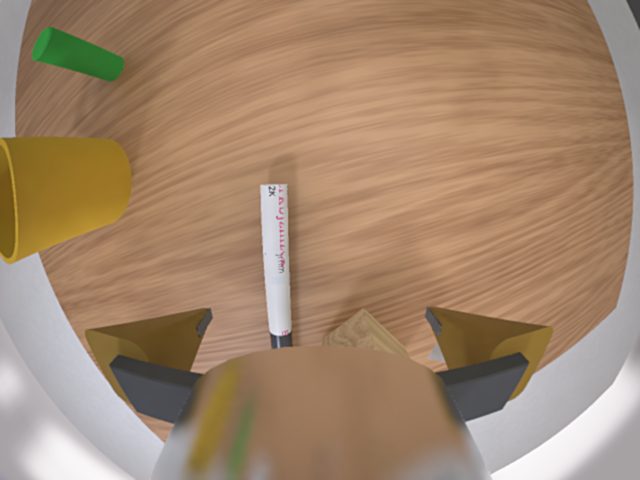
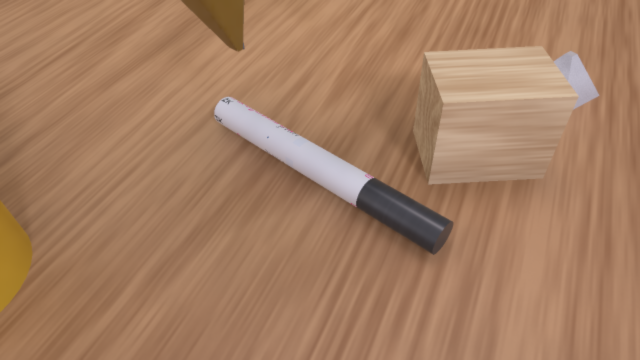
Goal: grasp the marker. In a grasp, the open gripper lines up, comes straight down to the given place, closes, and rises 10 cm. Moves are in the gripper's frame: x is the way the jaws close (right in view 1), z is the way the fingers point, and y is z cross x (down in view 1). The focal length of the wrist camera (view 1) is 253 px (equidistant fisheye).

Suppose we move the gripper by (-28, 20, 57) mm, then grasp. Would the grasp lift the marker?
No.

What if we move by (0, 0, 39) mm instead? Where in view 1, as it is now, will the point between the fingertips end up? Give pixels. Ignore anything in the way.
(318, 276)

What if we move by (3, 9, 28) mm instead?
(324, 302)

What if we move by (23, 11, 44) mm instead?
(359, 290)

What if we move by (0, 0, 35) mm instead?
(318, 280)

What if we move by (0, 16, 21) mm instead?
(318, 320)

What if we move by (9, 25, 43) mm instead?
(334, 311)

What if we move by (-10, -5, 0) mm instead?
(293, 306)

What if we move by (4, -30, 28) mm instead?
(327, 227)
